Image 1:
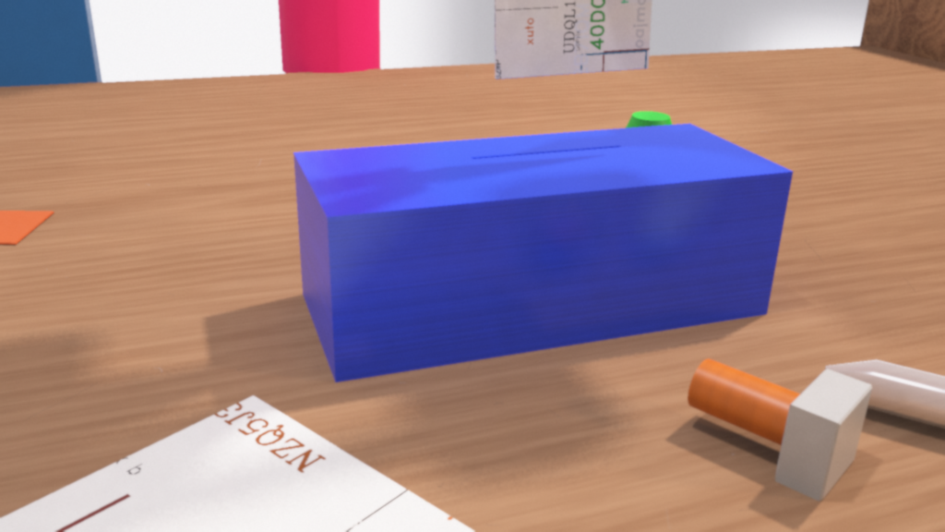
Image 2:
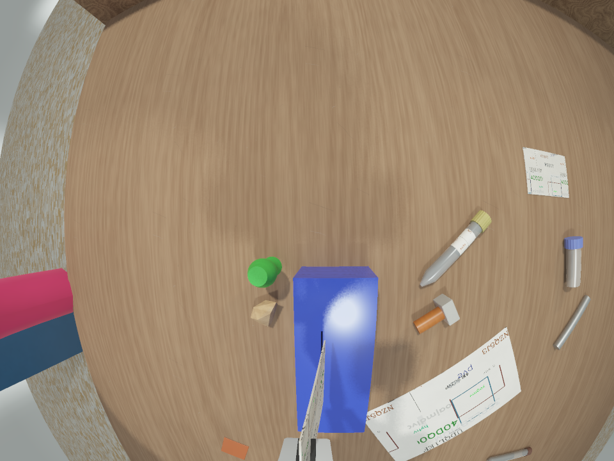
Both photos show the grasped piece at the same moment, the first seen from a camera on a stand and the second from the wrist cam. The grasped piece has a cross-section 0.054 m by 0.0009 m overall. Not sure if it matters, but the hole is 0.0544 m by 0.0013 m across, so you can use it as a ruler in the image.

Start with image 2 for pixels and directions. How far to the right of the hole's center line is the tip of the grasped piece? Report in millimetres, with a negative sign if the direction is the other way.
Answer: 2.3
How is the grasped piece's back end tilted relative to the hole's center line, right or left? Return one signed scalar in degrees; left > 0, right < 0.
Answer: 3
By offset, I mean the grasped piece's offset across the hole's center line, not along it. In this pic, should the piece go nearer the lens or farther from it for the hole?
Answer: Farther
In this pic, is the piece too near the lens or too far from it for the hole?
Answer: Too near
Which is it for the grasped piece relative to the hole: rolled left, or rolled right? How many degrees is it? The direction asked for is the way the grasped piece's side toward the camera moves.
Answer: 1° right
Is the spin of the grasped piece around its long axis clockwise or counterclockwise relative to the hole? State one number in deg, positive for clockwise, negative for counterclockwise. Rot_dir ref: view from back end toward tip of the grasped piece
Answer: 1
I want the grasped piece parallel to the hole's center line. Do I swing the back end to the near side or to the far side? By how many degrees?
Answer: 1° to the near side
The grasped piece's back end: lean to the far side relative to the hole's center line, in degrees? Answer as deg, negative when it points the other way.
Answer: 1
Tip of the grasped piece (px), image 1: [573, 73]
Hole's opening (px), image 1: [548, 151]
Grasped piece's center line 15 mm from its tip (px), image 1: [574, 26]
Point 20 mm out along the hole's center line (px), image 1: [552, 93]
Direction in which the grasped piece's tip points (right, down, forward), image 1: [0.02, 0.93, 0.36]
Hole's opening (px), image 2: [321, 362]
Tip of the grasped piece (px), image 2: [323, 373]
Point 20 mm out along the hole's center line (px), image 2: [320, 375]
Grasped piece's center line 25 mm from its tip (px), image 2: [319, 396]
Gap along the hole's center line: 26.7 mm
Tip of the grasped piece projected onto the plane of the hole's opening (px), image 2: [325, 355]
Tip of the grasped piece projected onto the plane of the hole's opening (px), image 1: [568, 152]
